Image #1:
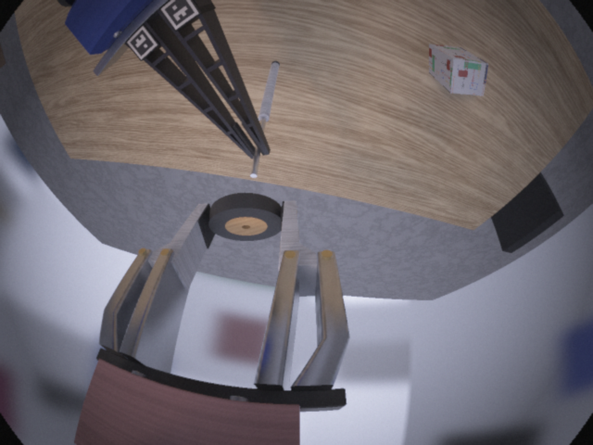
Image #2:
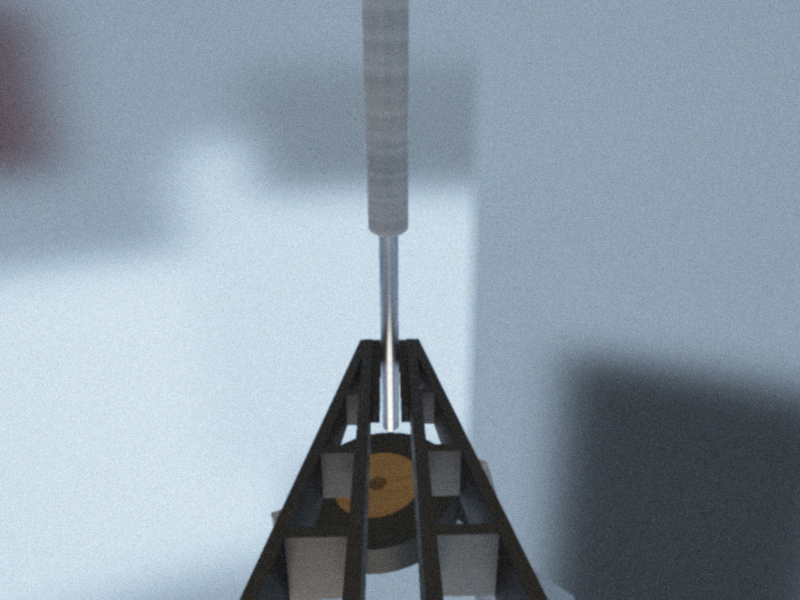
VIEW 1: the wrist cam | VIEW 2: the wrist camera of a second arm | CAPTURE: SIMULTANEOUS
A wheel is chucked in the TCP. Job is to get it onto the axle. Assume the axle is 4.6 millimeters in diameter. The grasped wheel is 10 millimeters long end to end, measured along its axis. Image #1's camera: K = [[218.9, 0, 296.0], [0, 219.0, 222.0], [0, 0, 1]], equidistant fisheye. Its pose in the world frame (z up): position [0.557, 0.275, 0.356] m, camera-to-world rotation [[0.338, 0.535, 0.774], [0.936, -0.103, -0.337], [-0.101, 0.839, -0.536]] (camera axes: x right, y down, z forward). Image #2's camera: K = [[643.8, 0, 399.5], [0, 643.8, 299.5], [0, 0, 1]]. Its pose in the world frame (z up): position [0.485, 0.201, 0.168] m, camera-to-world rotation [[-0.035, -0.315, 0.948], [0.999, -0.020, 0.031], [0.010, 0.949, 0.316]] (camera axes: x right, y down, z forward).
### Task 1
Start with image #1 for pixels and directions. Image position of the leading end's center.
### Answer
(246, 212)

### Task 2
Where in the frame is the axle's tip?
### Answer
(253, 175)

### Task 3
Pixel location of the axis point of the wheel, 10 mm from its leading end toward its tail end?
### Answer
(246, 226)

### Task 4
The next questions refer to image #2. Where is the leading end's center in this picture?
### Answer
(377, 483)

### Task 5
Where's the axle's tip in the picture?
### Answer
(390, 425)

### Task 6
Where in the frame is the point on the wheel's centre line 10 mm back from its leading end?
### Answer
(382, 507)

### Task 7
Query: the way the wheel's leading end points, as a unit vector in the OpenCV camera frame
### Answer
[-0.14, -0.87, -0.47]

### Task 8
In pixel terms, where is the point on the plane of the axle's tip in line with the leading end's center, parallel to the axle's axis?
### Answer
(375, 417)

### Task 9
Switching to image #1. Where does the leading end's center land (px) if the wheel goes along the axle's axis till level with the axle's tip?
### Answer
(251, 179)

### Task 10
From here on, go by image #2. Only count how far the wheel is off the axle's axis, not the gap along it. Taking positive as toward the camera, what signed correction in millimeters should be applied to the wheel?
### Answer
+3.4 mm

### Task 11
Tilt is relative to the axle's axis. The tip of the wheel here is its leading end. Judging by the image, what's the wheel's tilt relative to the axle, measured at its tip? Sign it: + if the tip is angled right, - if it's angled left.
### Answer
-8°

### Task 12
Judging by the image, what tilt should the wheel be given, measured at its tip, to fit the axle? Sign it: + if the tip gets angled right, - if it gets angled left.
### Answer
8°

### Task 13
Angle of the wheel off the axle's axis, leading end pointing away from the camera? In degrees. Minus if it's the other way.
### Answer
1
